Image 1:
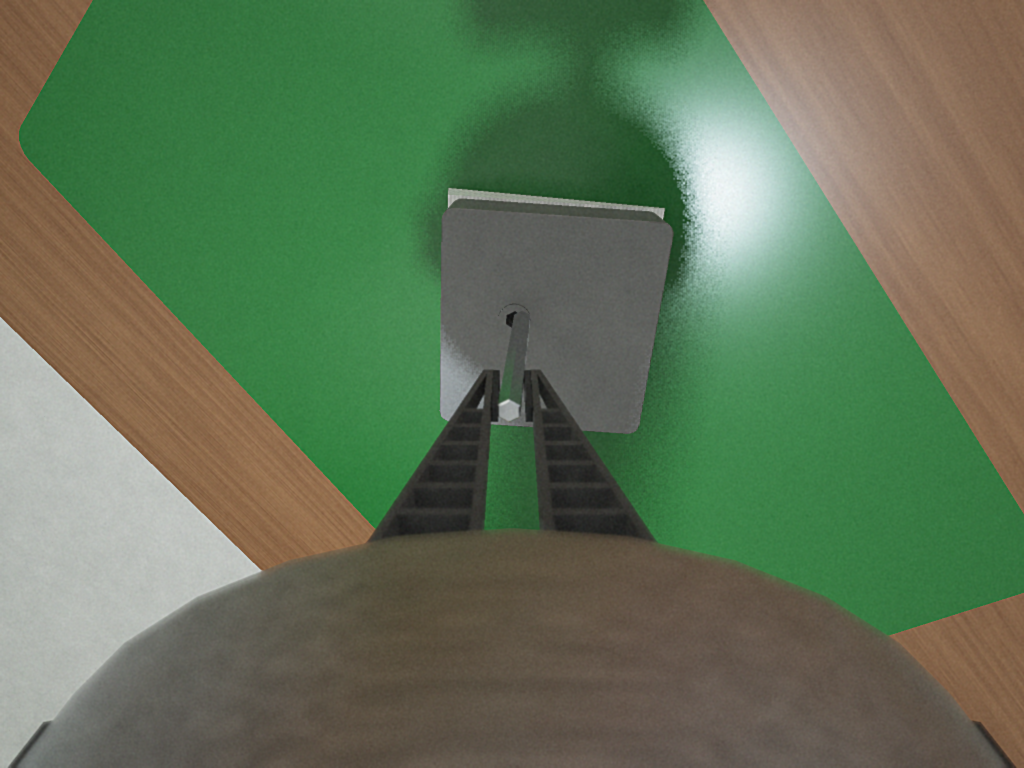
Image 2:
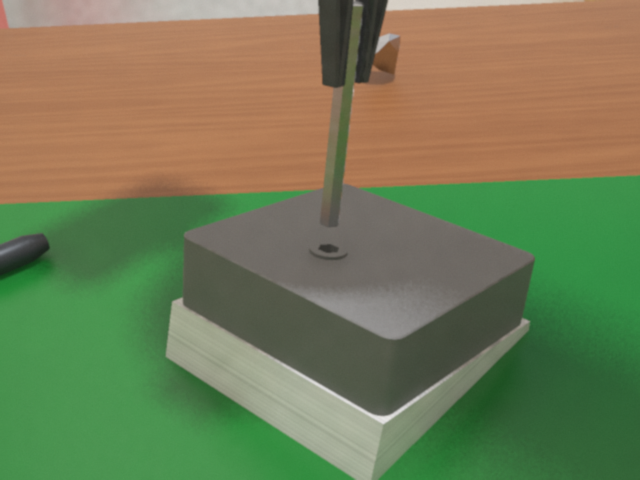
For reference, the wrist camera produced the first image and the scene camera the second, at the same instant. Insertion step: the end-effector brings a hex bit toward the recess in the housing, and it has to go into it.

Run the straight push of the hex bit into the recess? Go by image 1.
No. Turn the hex bit 3.6° clockwise, as seen from its tail end. Shift the hex bit 3 mm left and 3 mm away from the camera. Then push it straight in.
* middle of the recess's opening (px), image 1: (514, 320)
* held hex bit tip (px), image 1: (522, 318)
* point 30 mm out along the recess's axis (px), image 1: (511, 353)
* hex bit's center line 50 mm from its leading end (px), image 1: (512, 388)
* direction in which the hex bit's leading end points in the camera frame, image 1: [0.07, -0.45, 0.89]
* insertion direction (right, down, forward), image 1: [0.03, -0.43, 0.90]
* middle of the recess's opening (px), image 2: (328, 248)
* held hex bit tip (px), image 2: (329, 223)
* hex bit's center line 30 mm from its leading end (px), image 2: (340, 123)
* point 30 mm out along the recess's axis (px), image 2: (339, 147)
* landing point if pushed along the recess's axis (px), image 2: (327, 242)
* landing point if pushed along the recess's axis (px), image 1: (522, 313)
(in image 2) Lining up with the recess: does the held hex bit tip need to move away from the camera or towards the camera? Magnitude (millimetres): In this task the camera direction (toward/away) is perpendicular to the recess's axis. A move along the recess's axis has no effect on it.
towards, 4 mm
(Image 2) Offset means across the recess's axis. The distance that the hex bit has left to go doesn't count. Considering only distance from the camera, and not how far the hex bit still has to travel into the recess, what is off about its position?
It is too far from the camera
